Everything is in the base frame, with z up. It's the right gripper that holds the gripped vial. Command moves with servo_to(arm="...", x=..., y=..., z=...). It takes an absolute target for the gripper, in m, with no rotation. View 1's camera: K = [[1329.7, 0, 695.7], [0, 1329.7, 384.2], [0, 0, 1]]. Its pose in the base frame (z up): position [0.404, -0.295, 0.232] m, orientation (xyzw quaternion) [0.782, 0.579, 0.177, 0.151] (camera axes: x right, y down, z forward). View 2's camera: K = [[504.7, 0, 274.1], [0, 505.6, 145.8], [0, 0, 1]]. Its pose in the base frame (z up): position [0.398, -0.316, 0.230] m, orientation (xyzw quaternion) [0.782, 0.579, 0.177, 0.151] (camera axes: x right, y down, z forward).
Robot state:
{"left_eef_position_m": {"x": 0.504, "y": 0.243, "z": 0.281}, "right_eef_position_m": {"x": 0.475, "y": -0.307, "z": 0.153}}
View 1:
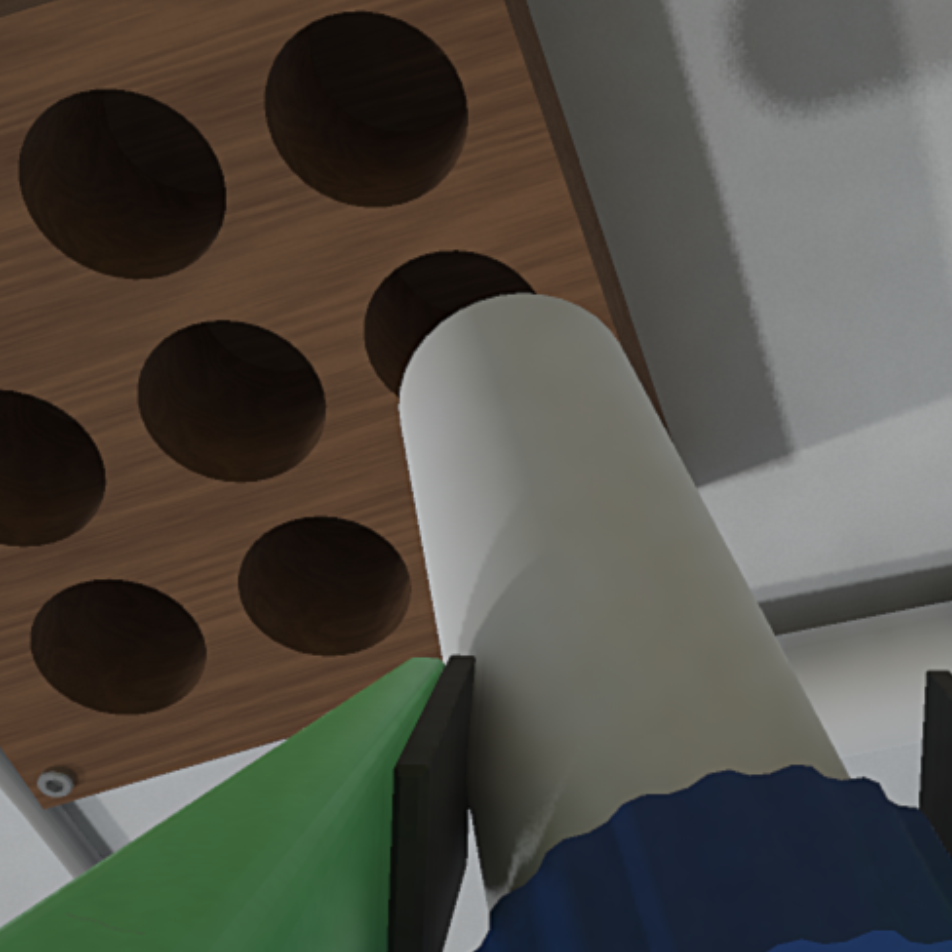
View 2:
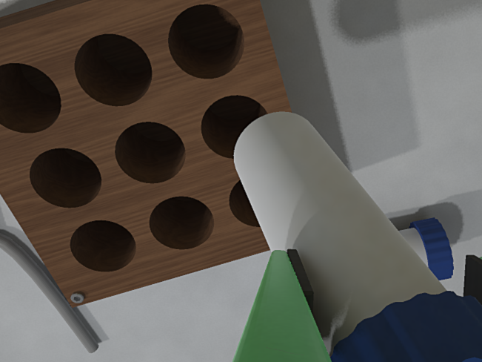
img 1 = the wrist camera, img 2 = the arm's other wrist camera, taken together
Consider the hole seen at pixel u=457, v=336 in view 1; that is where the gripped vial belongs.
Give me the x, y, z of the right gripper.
{"x": 0.475, "y": -0.307, "z": 0.153}
